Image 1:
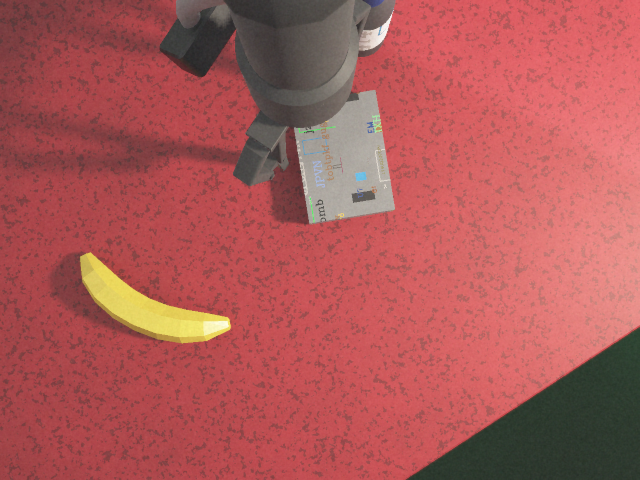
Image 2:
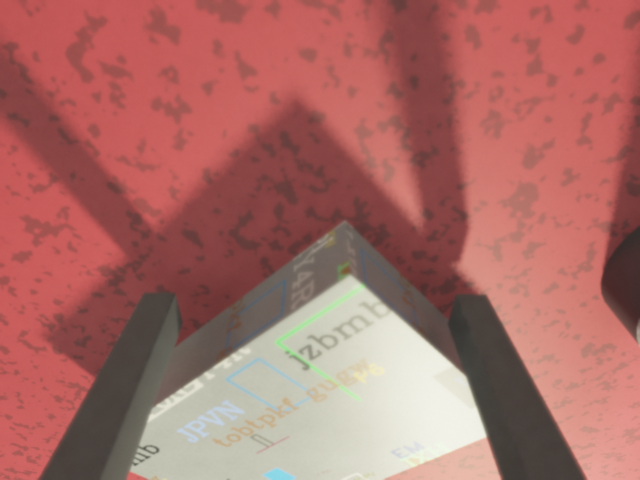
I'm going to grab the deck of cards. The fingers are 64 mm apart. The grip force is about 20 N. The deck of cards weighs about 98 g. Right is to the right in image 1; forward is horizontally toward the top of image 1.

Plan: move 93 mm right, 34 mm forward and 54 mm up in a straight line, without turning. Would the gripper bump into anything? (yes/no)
yes
